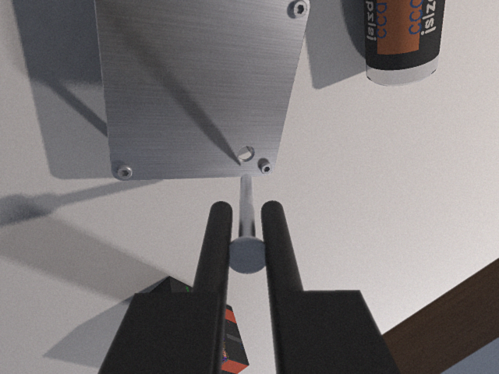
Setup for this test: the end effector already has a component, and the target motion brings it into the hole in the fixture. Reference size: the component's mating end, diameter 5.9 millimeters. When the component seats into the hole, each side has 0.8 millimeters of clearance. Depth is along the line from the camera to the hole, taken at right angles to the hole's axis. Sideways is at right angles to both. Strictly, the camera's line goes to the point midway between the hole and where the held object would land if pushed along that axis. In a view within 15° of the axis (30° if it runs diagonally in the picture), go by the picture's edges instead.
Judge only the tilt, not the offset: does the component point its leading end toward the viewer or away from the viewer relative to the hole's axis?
Away
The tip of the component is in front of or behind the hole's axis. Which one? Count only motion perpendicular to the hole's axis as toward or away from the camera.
Behind
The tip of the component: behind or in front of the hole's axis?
Behind
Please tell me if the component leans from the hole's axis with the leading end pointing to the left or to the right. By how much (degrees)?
Right, 9.4 degrees
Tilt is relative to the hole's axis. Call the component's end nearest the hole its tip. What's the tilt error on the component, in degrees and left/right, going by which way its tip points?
9.4° right
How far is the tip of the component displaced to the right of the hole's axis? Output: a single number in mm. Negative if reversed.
-4.9
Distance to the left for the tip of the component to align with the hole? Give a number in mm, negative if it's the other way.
-4.9
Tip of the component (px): (246, 173)
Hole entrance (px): (245, 153)
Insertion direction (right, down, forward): [-0.30, -0.55, 0.78]
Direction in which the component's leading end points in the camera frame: [-0.01, -0.39, 0.92]
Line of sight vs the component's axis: 20.6 degrees
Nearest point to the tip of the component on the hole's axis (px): (247, 156)
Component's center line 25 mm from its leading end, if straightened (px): (263, 202)
